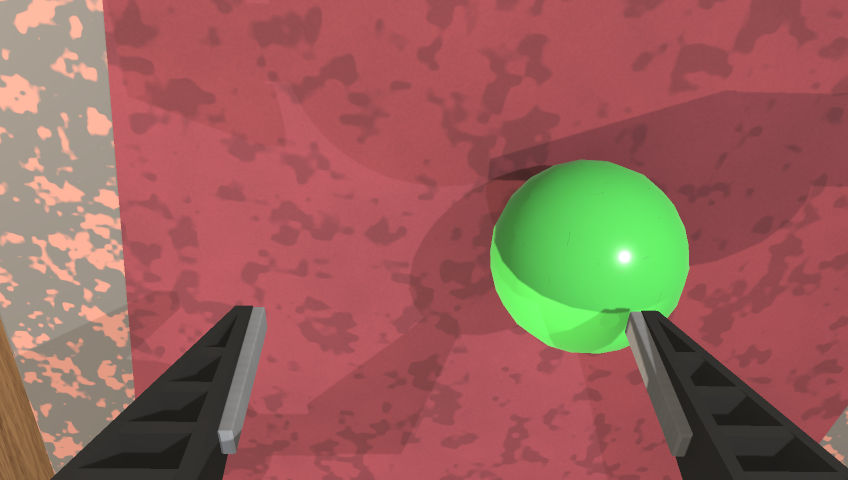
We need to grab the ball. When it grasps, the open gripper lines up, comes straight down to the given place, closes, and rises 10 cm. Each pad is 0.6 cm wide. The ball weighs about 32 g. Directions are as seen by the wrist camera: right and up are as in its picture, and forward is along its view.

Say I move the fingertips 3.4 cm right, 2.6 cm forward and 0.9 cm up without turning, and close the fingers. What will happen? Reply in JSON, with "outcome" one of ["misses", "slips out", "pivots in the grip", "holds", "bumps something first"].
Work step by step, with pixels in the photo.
Open fingertips: (433, 268) and (735, 272)
Their height above the table: 2.6 cm
Way in: clear.
The fingers overlap it by 2.1 cm from their tips.
Width at the pads: 4.5 cm
Once gripped, the pads press on it about 10° from head-on.
Weight: about 32 g
Center of mass: (586, 256), 0.3 cm horizontally from the middle of where it's gripped
The pads can hold that.
Answer: {"outcome": "holds"}

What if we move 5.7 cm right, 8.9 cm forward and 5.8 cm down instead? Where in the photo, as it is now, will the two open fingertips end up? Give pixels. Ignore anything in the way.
(500, 460) and (719, 462)

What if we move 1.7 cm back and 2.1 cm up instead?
(244, 208) and (654, 215)
